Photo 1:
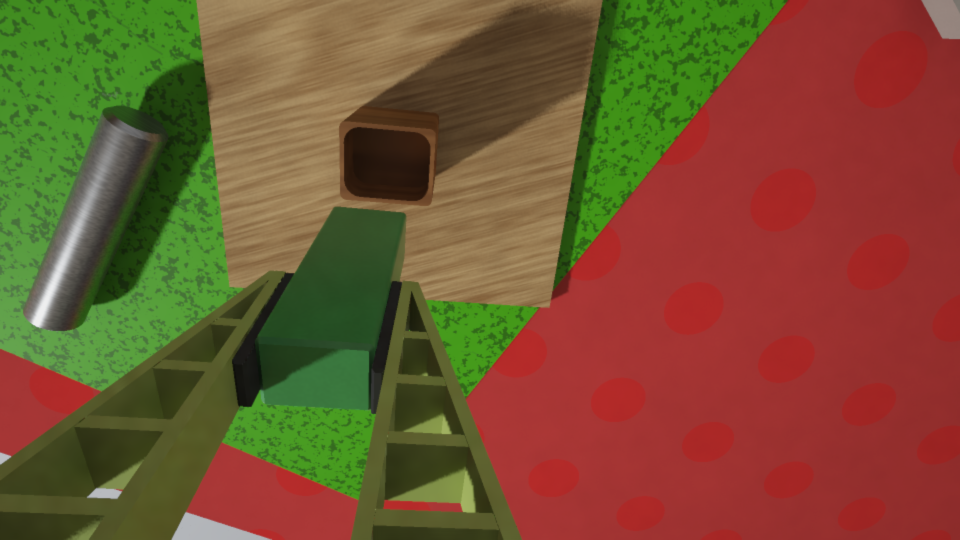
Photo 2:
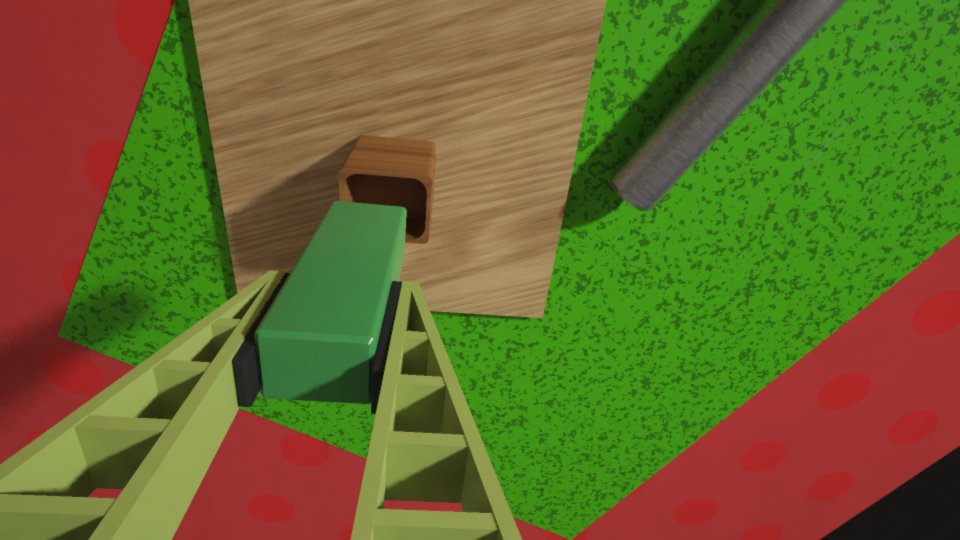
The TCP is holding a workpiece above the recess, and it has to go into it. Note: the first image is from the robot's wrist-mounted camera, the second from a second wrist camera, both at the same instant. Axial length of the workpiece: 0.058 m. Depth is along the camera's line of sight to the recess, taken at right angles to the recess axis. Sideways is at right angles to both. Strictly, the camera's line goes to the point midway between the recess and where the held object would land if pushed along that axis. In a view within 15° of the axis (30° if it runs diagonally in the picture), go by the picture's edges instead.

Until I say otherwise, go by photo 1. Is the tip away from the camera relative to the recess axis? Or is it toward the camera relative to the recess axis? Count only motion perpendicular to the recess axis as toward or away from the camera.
Away
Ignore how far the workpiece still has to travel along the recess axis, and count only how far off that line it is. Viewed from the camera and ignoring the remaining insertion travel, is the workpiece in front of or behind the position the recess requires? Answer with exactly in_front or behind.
behind
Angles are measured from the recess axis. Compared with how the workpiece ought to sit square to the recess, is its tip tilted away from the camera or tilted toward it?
Toward it
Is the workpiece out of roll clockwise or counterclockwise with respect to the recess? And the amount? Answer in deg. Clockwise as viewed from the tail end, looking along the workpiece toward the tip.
Clockwise, 0.7°
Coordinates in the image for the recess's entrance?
(387, 165)
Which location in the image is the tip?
(369, 233)
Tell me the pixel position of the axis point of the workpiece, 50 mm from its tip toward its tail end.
(327, 347)
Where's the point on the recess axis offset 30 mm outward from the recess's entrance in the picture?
(373, 192)
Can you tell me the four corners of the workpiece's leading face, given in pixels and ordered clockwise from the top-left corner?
(336, 208), (403, 214), (401, 257), (337, 251)
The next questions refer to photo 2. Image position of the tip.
(369, 228)
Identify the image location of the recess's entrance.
(385, 207)
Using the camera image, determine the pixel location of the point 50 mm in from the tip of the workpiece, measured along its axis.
(327, 341)
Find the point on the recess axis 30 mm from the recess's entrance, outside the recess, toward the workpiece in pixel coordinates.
(371, 252)
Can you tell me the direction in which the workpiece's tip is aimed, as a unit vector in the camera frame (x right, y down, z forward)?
[-0.04, -0.47, 0.88]
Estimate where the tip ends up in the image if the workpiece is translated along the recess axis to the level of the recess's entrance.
(386, 179)
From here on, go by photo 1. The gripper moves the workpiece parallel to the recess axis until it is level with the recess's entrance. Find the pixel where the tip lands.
(385, 195)
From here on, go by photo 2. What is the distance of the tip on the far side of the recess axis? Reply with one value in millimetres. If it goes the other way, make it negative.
-10
